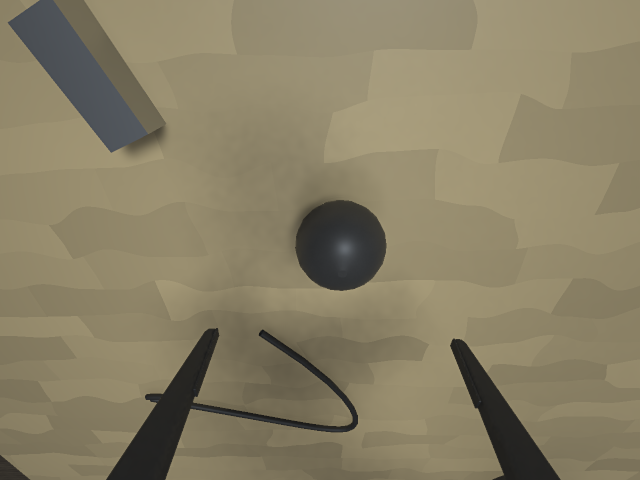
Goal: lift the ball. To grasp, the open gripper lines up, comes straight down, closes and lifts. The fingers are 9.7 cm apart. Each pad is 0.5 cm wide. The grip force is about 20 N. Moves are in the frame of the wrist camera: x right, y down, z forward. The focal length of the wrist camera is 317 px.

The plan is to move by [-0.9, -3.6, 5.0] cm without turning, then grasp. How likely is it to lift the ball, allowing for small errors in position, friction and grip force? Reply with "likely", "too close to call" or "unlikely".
likely

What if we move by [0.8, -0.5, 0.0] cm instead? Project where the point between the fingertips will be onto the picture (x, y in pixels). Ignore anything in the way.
[354, 325]

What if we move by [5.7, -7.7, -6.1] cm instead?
[605, 74]

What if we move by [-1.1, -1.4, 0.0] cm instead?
[309, 303]

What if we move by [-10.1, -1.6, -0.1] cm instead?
[92, 298]

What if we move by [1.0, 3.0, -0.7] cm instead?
[362, 419]

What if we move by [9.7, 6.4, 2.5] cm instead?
[529, 450]

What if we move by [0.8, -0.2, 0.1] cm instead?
[353, 331]
